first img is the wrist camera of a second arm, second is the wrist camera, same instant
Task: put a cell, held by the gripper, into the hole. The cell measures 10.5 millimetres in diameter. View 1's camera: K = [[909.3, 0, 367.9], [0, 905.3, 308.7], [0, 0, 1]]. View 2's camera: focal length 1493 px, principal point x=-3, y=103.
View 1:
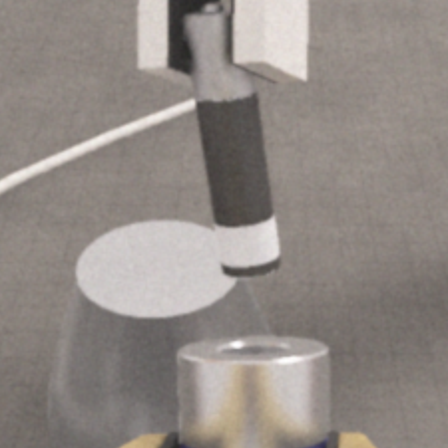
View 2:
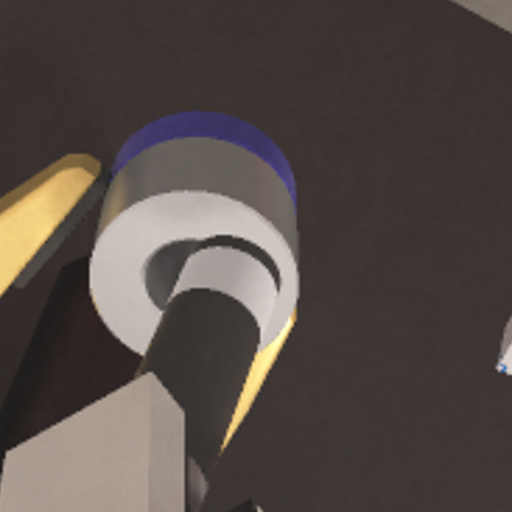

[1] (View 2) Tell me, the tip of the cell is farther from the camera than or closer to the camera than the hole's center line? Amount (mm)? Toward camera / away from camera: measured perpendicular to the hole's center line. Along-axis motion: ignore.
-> Closer, 9.9 mm
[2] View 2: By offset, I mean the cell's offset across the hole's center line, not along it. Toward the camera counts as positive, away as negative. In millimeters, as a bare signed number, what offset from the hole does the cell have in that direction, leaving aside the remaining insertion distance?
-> 9.9
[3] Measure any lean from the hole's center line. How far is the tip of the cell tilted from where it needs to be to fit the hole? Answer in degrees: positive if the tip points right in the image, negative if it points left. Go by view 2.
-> +12°
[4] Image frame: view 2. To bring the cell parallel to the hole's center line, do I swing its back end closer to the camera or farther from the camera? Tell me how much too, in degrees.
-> Closer, 10°
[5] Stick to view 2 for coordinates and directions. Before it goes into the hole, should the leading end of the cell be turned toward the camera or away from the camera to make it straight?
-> away
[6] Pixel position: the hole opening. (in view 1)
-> x=253, y=347
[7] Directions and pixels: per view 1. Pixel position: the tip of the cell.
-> x=251, y=269
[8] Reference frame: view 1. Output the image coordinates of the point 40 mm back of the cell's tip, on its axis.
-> x=217, y=38
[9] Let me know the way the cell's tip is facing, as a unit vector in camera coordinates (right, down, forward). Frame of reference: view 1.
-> [0.09, 0.92, 0.38]
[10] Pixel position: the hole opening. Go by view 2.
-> x=192, y=284
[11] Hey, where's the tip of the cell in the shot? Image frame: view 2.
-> x=234, y=270
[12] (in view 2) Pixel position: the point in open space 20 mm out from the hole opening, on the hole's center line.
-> x=182, y=380
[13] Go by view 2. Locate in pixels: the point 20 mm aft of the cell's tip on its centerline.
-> x=184, y=394
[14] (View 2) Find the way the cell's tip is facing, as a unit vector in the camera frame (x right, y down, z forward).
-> [0.37, -0.54, 0.76]
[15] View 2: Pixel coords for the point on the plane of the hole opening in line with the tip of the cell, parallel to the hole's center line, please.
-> x=237, y=216
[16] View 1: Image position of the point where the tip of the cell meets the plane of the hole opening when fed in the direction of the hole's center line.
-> x=253, y=337
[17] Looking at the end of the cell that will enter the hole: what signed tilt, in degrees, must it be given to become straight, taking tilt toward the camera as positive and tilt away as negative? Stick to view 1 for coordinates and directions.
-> 14°
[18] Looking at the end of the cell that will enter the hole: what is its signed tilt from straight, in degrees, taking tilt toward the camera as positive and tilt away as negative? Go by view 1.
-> -14°
